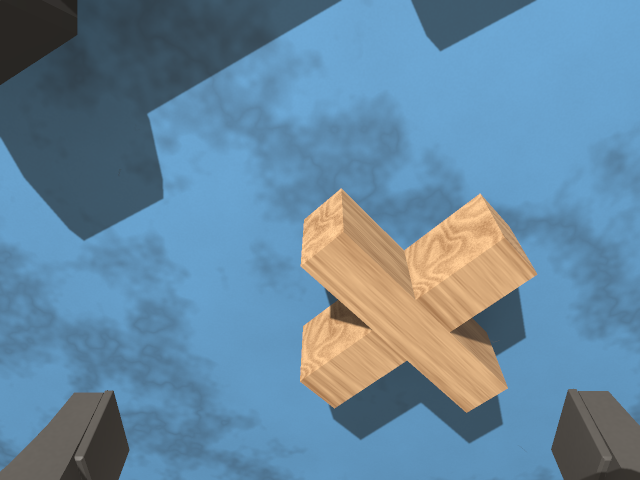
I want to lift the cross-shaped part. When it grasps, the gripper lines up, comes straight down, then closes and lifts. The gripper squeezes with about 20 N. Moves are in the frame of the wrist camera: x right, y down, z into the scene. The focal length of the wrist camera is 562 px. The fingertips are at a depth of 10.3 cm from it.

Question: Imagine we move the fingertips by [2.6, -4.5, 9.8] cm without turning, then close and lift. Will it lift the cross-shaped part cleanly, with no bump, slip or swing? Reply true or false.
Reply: false

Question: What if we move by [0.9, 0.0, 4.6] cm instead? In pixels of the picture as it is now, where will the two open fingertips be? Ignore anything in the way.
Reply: [216, 364] and [518, 363]

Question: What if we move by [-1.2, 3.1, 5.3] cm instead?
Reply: [145, 469] and [432, 469]
